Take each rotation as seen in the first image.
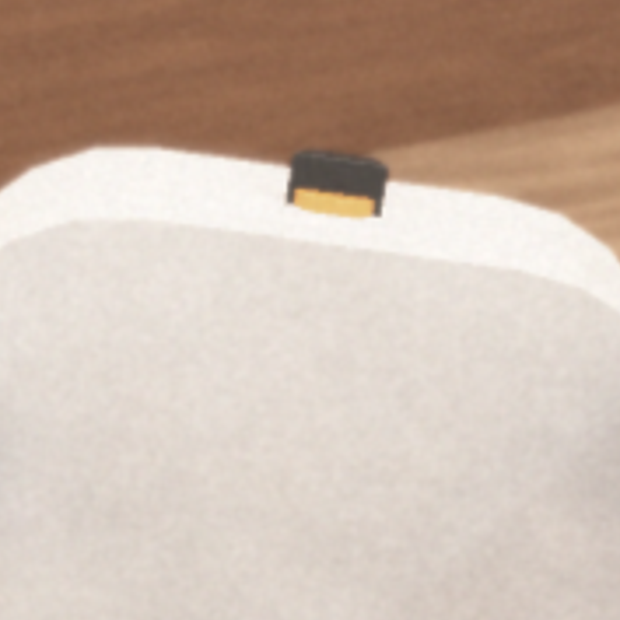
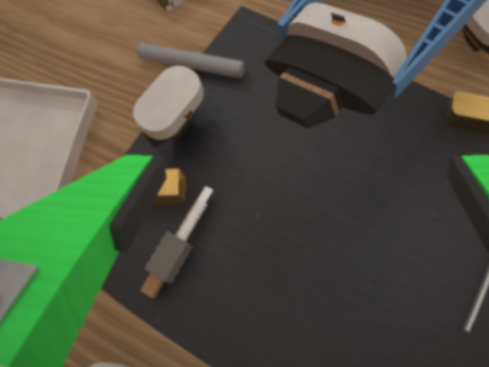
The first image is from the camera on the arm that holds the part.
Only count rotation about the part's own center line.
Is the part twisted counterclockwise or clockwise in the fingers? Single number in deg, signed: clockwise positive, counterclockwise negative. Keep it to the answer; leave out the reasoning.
11

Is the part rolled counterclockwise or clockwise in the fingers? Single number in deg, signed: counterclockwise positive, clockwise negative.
-11
